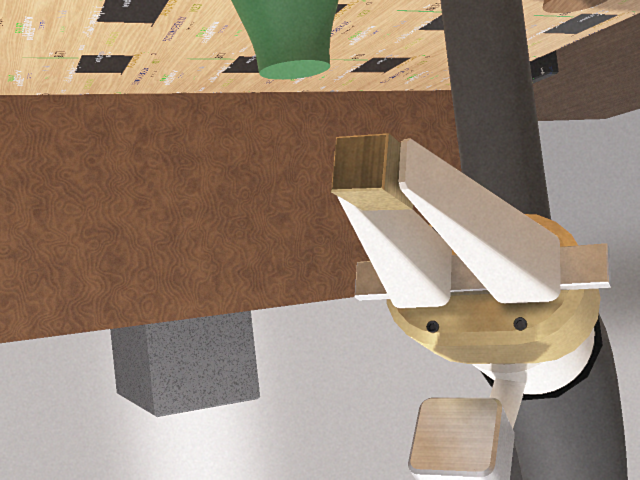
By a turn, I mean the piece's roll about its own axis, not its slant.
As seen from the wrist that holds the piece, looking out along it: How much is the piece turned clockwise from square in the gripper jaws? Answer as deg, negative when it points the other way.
-5
